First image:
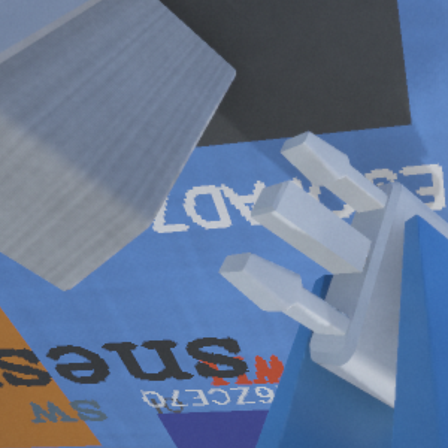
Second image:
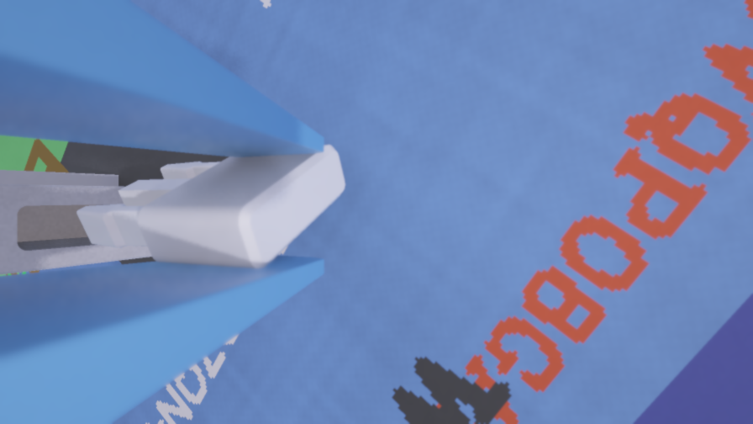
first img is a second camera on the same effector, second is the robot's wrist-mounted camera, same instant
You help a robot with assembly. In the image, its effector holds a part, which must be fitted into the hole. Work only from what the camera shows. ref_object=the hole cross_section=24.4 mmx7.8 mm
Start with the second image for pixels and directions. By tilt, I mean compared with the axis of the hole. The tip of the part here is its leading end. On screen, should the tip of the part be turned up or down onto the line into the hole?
up
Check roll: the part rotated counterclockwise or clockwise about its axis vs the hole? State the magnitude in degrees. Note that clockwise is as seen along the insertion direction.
counterclockwise, 25°
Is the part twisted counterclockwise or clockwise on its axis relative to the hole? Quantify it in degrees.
counterclockwise, 25°
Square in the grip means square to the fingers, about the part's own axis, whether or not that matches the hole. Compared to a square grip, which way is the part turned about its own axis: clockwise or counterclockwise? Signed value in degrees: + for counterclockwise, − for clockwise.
26
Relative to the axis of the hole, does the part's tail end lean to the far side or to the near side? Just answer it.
far side
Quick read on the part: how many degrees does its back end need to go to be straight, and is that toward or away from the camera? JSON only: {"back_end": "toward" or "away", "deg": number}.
{"back_end": "toward", "deg": 3}
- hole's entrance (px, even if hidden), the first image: (168, 161)
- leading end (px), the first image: (267, 196)
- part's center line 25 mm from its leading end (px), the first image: (392, 286)
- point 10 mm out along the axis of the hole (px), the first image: (227, 207)
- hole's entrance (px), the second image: (88, 225)
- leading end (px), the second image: (133, 201)
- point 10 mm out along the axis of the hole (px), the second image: (121, 227)
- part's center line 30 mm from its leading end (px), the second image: (267, 200)
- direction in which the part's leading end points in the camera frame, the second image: [-0.90, 0.00, 0.43]
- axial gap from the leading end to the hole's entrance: 12.4 mm
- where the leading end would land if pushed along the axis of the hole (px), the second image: (91, 199)
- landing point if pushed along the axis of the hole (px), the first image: (194, 137)
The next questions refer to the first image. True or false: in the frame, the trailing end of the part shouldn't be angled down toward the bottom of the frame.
False
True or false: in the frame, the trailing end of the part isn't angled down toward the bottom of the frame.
True
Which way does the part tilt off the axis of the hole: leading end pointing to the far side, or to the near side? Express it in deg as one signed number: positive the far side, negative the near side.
-1
